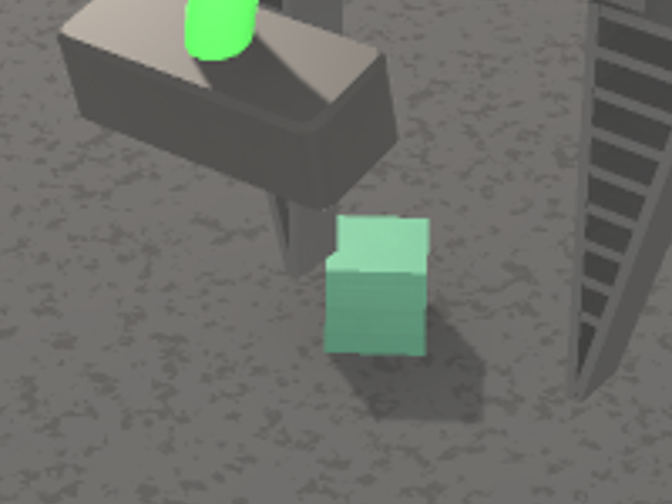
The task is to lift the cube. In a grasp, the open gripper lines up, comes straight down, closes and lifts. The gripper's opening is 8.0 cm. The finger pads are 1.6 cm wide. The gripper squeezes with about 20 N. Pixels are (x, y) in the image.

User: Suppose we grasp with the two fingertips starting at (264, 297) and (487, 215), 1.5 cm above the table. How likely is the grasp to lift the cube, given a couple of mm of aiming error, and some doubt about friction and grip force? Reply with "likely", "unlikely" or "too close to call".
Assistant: too close to call
